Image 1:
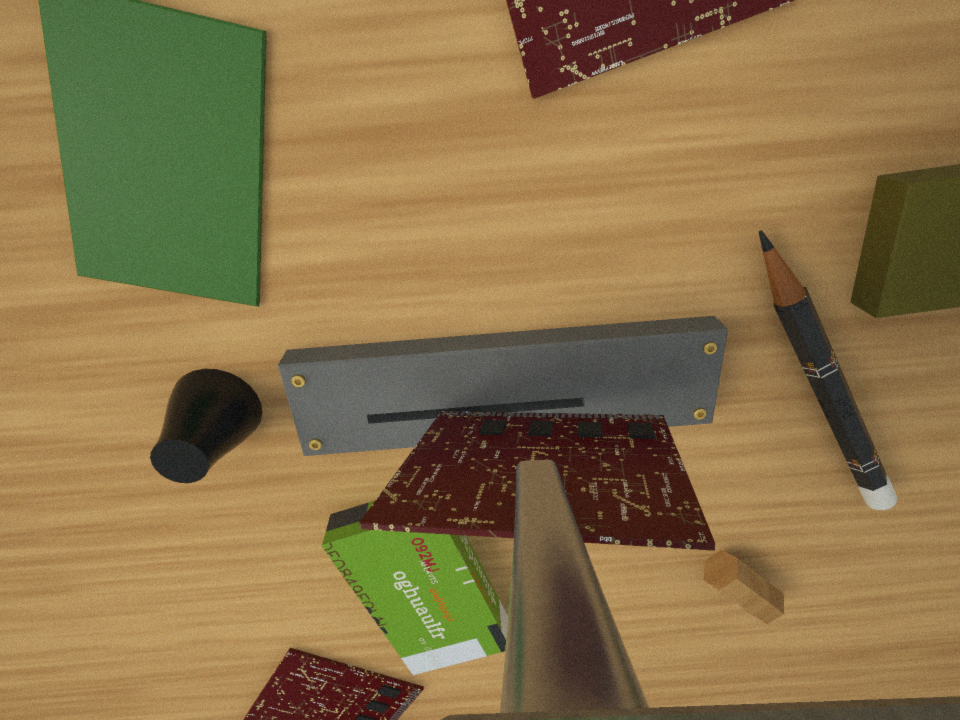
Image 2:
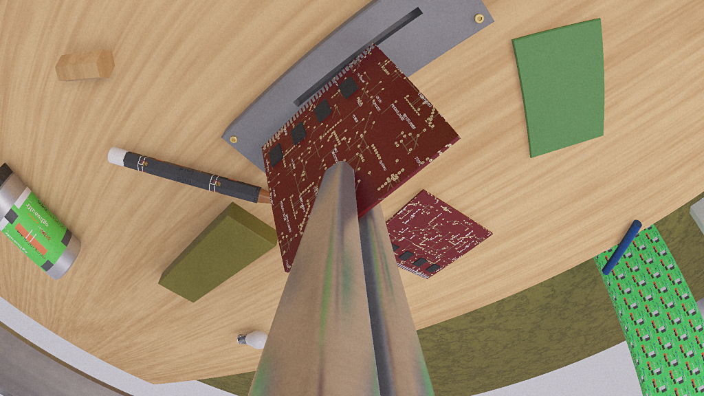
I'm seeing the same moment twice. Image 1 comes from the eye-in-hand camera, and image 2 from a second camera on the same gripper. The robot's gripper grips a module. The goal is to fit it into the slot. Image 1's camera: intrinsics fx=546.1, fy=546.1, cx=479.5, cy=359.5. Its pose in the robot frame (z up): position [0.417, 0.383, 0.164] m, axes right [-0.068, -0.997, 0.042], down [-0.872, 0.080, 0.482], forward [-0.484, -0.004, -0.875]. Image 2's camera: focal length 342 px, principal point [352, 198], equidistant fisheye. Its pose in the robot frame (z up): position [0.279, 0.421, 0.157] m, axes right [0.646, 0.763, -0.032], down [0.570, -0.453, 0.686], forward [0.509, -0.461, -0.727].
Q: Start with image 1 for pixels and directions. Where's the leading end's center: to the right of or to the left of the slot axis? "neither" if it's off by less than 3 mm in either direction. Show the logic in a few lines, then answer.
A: Leading end at [548, 415], slot at [476, 410]
Gap along the axis ≈ 7.4 mm
Pushed straight in, it lands at [544, 402]
Its miss has a component of 69.2 px to the right
Scale that way ≈ 3.05 px/mm
Offset = 69.2 / 3.05 = 22.7 mm
Final answer: Right

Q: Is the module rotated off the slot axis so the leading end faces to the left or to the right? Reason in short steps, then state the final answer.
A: Leading end at [548, 415]
30 mm back along its center line: [541, 454]
If it were straight, that would be at [565, 478]
The difference has a component of 20.2 px to the left
At about 3.77 px/mm, that's 20.2 / 3.77 = 5.4 mm
Its tail end leans asin(5.4 / 30) = 10° that way, so its leading end points to the right
Final answer: Right

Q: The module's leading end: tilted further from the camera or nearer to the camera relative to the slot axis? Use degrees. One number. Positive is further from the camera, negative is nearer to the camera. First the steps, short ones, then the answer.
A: If it were straight, the module would be seen about 36° from end-on
It's seen about 20° from end-on
Its tail end leans 36 - 20 = 16° nearer to the camera, so its leading end points further from the camera
Final answer: 16
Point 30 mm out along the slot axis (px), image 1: [479, 470]
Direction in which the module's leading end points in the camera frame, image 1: [0.18, -0.25, 0.95]
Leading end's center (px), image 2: [314, 97]
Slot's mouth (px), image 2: [353, 58]
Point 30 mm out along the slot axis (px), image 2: [350, 86]
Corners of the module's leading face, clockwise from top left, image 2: [263, 145], [370, 44], [372, 46], [265, 146]
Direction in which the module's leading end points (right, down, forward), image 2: [-0.29, -0.70, 0.65]
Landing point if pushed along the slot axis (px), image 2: [316, 89]
